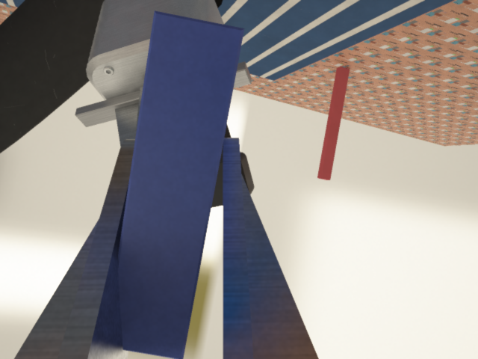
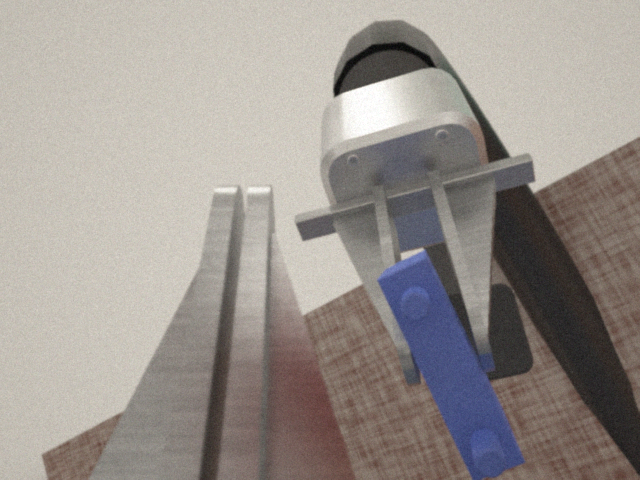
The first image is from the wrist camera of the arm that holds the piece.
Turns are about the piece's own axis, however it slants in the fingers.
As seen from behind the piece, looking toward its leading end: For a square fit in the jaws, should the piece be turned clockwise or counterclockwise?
Counterclockwise
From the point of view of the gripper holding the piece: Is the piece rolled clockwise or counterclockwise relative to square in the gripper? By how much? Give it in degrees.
11 degrees clockwise
